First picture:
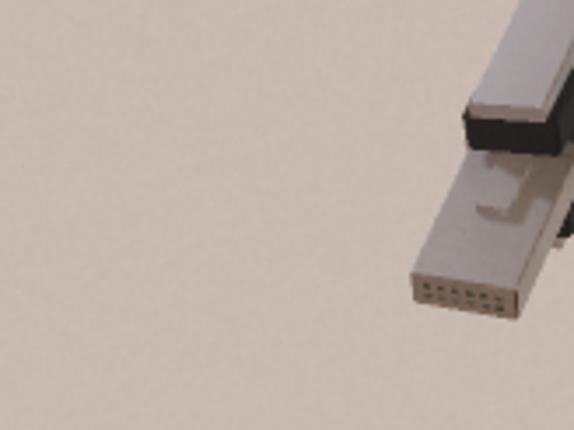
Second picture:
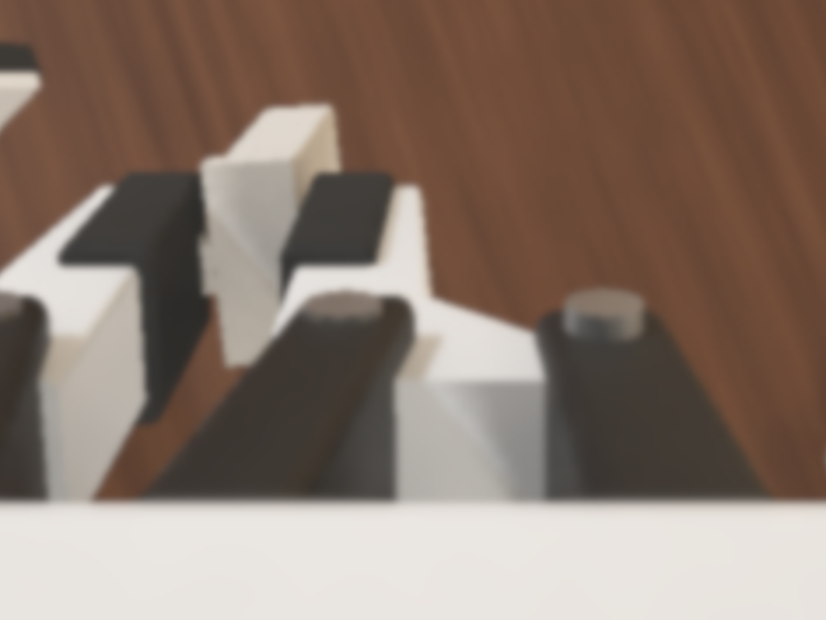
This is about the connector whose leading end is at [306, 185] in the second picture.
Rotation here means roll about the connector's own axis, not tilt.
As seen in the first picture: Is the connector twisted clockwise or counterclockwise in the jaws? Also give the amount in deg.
clockwise, 5°
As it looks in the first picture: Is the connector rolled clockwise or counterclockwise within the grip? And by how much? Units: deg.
clockwise, 5°
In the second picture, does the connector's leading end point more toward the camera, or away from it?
away
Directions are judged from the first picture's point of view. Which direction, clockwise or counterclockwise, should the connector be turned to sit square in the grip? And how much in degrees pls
counterclockwise, 5°
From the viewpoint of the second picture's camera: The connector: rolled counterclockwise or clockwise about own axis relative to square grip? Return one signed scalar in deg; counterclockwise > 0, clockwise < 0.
5
